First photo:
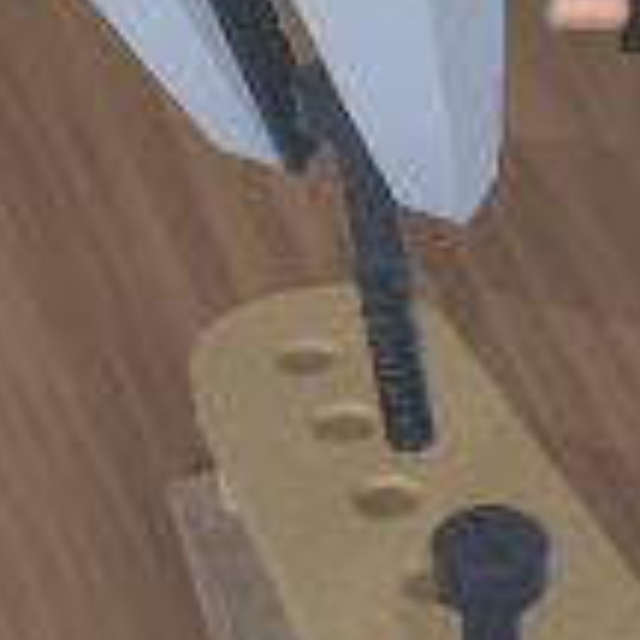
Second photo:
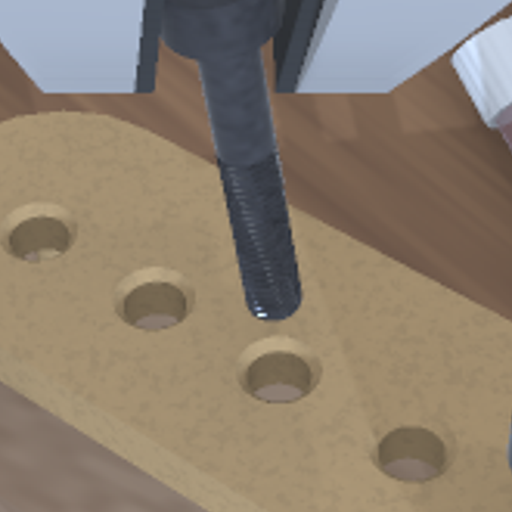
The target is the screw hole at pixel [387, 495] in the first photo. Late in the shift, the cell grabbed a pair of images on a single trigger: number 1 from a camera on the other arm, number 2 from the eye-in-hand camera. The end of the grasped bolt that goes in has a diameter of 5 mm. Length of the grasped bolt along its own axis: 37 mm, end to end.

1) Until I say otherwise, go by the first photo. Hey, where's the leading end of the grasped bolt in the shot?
(412, 439)
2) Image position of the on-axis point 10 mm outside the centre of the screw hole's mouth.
(382, 407)
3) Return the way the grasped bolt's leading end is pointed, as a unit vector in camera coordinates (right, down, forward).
[0.20, 0.81, 0.56]
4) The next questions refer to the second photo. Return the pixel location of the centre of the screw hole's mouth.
(278, 369)
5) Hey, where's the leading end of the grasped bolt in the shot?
(274, 300)
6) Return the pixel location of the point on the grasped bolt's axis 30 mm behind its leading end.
(227, 45)
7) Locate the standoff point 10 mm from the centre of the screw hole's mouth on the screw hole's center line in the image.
(278, 293)
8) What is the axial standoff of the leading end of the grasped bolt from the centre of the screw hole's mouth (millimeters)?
3.5 mm
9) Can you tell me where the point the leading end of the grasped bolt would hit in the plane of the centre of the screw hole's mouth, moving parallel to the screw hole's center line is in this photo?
(274, 326)
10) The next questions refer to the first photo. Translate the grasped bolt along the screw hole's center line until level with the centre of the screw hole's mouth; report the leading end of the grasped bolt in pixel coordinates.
(413, 469)
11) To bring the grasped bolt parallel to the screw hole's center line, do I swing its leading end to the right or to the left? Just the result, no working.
Left
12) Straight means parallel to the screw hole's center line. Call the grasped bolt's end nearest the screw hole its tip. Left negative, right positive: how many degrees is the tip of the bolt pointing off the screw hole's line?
6°
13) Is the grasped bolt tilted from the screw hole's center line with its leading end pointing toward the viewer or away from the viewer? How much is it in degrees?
Toward, 3°
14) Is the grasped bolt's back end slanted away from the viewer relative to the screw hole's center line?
Yes
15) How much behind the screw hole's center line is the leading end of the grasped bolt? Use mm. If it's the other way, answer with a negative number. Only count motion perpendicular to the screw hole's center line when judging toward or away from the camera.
4.1
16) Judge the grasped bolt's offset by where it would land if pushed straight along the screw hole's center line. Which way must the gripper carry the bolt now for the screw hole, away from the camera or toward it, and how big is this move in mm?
Toward the camera, 4.1 mm.
